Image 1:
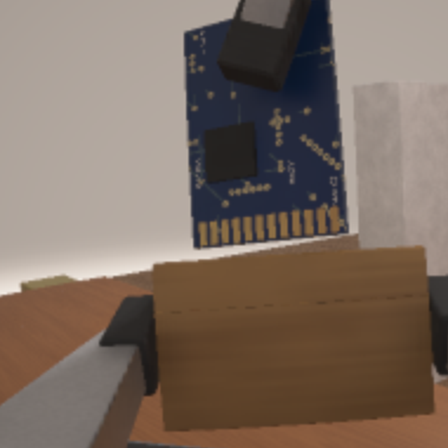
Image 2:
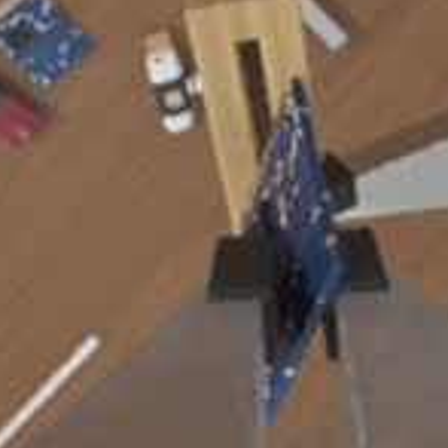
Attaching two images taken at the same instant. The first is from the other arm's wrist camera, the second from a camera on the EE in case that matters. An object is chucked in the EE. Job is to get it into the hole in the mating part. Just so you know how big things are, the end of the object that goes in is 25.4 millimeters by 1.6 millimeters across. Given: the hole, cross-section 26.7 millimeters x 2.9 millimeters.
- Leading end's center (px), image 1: (267, 241)
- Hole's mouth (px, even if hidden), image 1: (288, 256)
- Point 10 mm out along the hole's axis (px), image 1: (284, 190)
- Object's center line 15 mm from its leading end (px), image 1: (261, 144)
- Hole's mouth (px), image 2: (263, 126)
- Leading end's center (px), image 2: (268, 153)
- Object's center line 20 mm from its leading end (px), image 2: (283, 249)
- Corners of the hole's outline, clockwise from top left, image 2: (238, 44), (259, 41), (286, 197), (267, 201)
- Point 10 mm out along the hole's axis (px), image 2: (269, 168)
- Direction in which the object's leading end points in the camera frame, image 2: [-0.11, -0.65, 0.75]
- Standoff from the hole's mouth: 2.4 mm
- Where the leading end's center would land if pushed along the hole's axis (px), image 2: (267, 143)
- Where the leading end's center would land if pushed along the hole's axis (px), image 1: (268, 257)
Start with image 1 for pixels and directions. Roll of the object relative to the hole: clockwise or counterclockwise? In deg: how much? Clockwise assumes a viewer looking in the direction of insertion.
25° clockwise
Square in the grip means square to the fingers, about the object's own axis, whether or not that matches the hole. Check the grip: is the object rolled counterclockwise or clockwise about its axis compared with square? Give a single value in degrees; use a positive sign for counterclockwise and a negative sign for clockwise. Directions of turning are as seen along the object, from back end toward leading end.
-20
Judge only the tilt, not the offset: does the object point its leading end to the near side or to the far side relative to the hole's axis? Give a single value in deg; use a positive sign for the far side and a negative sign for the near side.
0
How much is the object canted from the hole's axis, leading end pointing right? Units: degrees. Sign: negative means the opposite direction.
0
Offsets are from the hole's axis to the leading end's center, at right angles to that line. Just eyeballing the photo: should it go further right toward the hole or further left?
It should go further right.
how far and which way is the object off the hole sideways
3.0 mm left
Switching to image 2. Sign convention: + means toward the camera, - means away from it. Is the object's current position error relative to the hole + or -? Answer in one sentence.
The error is -.
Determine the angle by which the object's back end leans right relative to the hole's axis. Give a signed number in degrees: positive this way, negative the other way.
0
